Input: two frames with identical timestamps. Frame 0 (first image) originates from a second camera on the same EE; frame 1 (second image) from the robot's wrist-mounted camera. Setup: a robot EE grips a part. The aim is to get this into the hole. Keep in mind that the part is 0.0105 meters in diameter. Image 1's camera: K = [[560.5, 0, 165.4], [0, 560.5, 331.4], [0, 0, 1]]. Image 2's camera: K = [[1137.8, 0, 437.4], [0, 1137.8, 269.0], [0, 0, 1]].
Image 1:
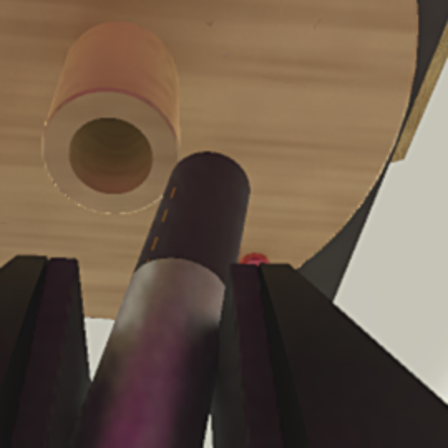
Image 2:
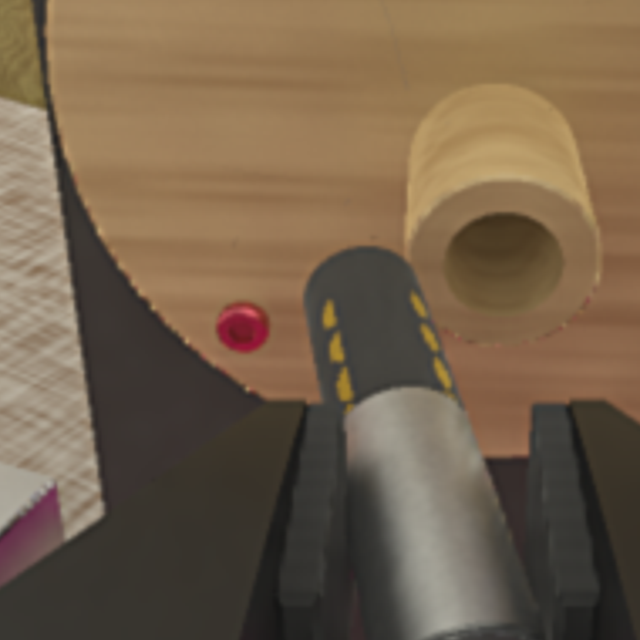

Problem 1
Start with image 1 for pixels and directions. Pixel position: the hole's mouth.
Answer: (110, 158)
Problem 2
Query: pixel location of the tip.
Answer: (209, 187)
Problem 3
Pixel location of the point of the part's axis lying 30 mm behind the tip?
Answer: (161, 360)
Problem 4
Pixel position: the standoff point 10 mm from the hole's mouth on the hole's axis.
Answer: (105, 200)
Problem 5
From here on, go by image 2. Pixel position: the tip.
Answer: (361, 295)
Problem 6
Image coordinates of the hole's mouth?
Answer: (503, 265)
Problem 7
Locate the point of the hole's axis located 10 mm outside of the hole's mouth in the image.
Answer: (508, 322)
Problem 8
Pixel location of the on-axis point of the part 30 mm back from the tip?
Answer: (423, 524)
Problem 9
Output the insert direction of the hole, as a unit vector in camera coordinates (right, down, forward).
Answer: [0.00, -0.50, 0.87]
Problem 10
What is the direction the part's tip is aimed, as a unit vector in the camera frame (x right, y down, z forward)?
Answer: [-0.20, -0.49, 0.85]
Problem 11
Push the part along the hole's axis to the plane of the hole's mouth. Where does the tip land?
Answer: (365, 262)
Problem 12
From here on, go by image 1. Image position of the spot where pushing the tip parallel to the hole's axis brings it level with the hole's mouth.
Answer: (207, 163)
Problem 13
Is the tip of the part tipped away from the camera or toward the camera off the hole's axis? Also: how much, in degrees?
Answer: away, 1°
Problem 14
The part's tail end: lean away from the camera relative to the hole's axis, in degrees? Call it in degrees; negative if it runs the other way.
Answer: -1
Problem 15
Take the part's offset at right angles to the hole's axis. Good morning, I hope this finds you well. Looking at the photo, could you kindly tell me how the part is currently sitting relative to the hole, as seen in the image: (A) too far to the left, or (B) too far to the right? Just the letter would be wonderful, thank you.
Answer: B
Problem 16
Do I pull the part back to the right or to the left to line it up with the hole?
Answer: left
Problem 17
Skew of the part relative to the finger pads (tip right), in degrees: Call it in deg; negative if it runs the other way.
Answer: 11
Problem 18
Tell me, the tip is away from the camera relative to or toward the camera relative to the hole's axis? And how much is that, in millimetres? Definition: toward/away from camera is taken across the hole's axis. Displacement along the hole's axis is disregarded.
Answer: away, 0.5 mm
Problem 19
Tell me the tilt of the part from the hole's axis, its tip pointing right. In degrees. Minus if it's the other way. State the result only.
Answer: 11
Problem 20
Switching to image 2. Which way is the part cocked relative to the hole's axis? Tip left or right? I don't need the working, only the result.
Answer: left
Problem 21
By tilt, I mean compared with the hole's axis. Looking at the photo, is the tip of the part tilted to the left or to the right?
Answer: To the left.
